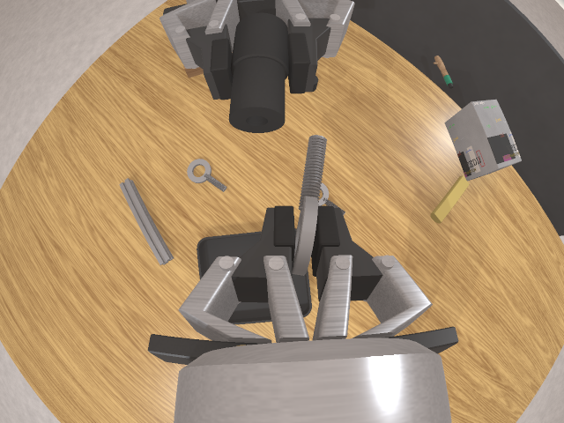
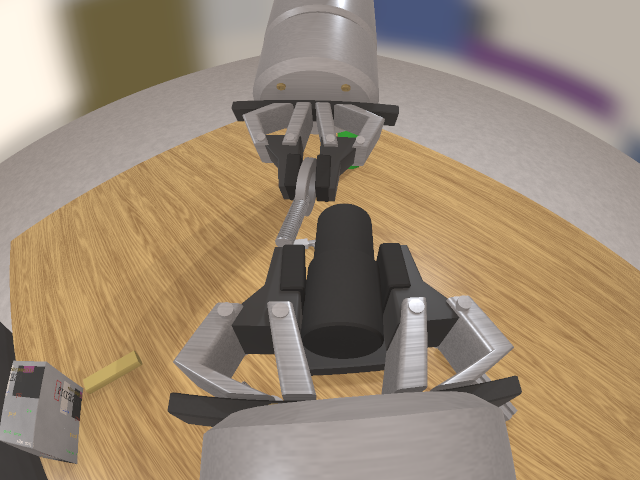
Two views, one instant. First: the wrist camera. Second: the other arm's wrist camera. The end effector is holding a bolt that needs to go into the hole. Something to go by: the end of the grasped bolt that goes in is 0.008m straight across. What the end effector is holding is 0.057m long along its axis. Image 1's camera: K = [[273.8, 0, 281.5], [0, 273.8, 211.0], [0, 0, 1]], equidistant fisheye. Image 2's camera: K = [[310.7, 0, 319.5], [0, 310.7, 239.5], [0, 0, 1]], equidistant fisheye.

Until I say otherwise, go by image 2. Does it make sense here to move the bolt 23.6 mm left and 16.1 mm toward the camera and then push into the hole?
Not yet. That move goes the wrong way. Tilt the bolt's back end 9° left, pivoting on its tip. Move the bolt 23.6 mm right and 16.1 mm toward the camera. Then slide it straight in.
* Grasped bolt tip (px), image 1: [318, 138]
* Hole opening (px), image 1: [256, 121]
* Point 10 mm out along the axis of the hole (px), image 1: [255, 145]
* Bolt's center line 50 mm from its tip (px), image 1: [300, 257]
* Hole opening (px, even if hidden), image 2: [344, 224]
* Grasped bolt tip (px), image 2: [283, 244]
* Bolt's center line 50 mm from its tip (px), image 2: [311, 177]
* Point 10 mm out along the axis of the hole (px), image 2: [344, 208]
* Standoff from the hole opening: 0.7 mm
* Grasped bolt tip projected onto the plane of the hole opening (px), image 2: [283, 245]
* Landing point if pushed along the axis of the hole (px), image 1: [317, 137]
